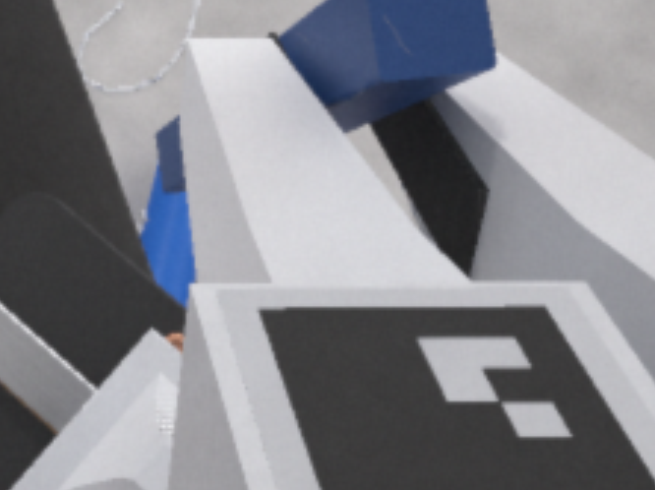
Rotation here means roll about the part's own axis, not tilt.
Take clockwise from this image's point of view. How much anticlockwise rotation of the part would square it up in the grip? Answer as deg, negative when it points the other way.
-6

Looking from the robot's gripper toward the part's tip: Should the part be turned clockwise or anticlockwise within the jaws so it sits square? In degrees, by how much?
6° clockwise
